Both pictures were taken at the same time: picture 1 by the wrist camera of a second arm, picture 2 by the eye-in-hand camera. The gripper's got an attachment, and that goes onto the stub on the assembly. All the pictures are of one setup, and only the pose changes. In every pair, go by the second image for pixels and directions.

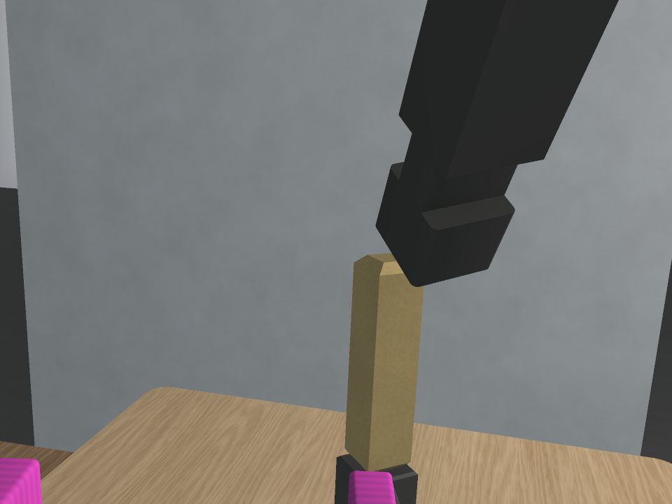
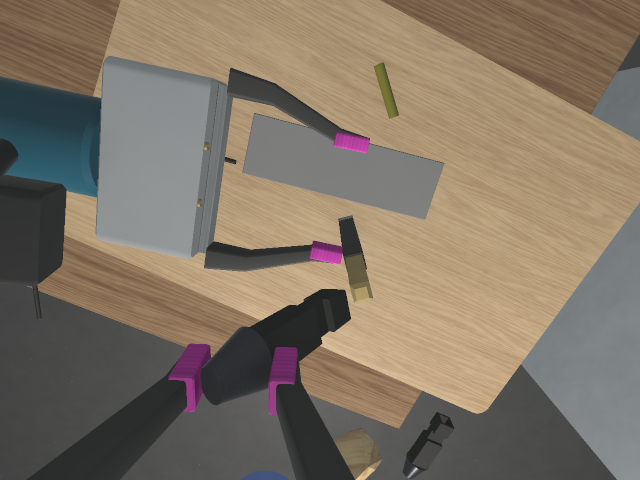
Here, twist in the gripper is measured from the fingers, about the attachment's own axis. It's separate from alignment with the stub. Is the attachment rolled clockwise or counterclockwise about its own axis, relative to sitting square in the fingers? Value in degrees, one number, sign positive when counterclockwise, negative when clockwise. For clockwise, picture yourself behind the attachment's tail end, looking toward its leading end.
17.1
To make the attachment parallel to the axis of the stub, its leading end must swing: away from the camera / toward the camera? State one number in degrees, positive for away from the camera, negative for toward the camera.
-6.4
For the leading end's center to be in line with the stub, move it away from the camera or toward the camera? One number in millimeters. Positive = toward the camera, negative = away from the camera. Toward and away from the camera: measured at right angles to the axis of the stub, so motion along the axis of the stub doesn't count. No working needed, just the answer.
1.6
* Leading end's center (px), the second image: (335, 304)
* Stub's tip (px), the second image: (361, 293)

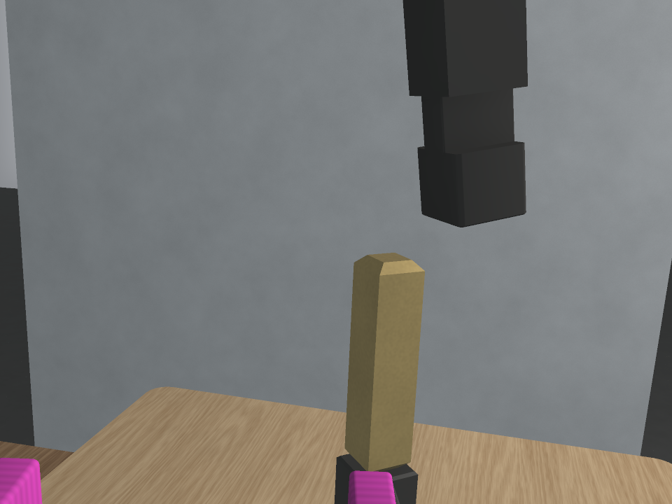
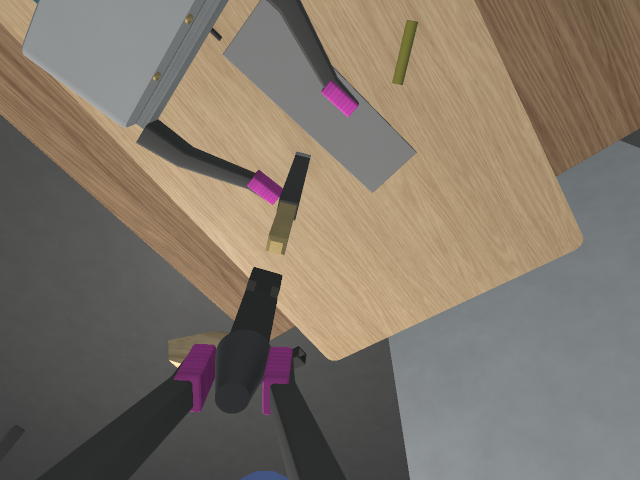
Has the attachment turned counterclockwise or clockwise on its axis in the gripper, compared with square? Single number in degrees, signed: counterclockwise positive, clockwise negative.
-15.4
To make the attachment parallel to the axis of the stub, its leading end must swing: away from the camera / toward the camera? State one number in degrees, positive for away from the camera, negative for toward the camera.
-8.5
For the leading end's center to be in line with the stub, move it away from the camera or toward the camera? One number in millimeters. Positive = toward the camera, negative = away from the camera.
19.1
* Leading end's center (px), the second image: (264, 283)
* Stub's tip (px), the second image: (276, 247)
